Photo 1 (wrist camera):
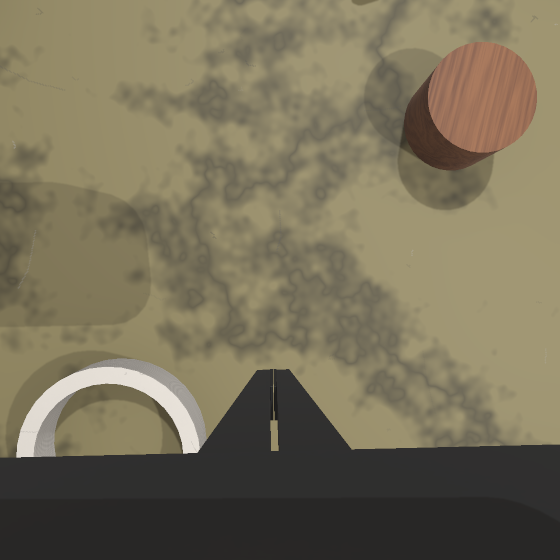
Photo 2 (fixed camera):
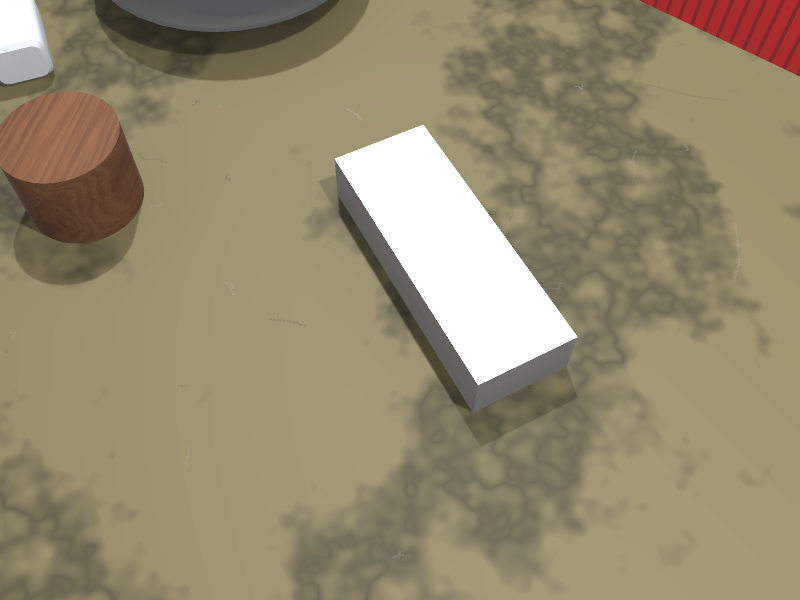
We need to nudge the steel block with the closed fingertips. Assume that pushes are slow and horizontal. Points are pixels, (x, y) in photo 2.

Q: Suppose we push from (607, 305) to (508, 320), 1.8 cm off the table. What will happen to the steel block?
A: It slides, and turns clockwise by about 15° (seen from above).
